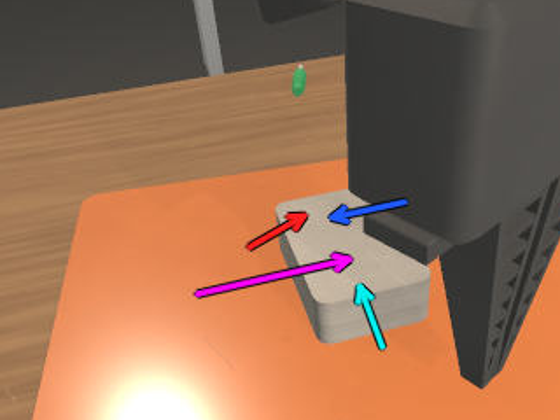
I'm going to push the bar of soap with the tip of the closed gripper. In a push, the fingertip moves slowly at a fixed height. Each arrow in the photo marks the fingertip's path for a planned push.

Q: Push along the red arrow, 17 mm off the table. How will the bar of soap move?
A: It slides, and turns clockwise by about 25° (seen from above).
